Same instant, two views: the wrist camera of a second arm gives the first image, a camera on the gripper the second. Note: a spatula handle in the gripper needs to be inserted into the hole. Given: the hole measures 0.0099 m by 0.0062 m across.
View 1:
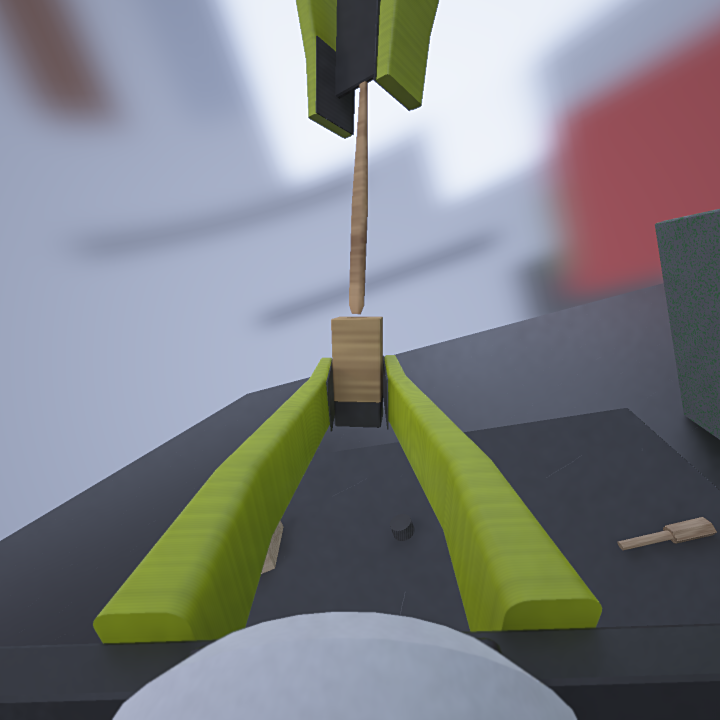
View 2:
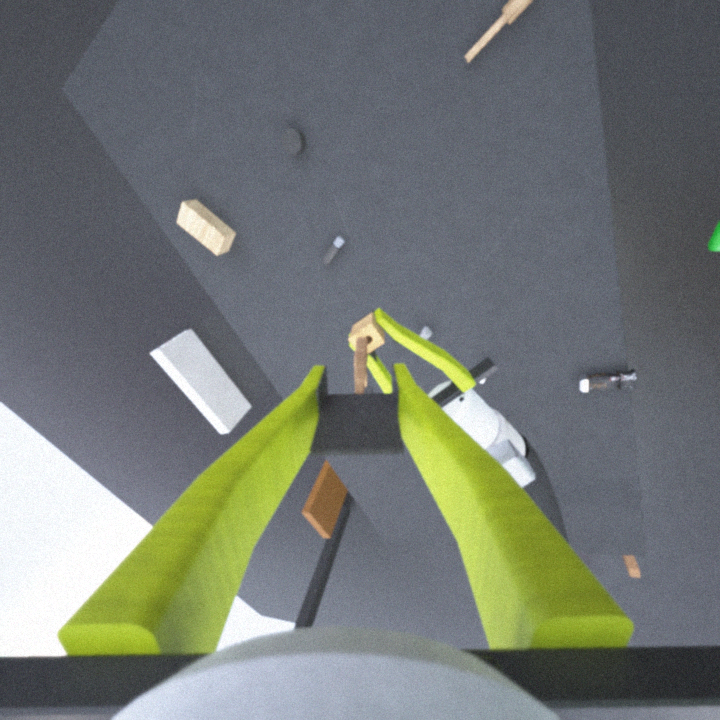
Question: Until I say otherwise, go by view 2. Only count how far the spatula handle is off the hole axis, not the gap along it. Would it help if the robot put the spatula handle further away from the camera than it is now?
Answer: Yes
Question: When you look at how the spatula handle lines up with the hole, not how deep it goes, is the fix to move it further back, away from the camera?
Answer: Yes
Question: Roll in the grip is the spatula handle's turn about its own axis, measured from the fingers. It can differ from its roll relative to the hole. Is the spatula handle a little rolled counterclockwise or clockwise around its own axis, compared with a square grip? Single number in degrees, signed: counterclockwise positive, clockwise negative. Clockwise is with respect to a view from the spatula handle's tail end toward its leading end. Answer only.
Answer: 0
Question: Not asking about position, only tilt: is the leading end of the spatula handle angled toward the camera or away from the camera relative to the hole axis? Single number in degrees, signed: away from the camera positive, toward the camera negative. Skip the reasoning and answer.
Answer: 2
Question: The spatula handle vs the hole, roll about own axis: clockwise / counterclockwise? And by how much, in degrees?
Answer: 34° clockwise
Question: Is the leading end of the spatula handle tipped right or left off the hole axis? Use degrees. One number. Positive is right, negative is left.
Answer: -2
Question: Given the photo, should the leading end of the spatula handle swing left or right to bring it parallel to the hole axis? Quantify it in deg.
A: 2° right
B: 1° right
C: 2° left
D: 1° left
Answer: A
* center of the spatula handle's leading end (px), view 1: [356, 313]
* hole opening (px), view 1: [357, 317]
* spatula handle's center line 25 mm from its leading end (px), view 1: [358, 256]
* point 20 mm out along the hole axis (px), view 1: [356, 270]
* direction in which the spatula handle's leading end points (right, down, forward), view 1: [-0.04, 0.98, 0.20]
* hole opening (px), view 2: [366, 340]
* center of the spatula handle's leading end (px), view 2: [361, 338]
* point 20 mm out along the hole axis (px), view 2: [365, 350]
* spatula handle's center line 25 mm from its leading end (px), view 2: [361, 349]
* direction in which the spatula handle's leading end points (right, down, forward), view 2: [0.00, -0.34, 0.94]
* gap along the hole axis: 0.0014 m
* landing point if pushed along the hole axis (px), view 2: [362, 337]
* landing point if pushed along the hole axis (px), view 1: [356, 317]
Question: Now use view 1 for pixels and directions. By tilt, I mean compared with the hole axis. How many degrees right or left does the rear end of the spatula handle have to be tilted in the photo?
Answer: 3° left.
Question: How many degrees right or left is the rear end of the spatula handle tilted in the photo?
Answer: 3° right.
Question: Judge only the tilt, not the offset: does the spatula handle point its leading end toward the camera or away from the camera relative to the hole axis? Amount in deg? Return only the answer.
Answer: 1° away
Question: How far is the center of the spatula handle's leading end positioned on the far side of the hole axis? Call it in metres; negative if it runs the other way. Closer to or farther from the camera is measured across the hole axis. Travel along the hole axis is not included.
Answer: 0.0039
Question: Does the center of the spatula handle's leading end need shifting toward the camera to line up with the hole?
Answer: yes
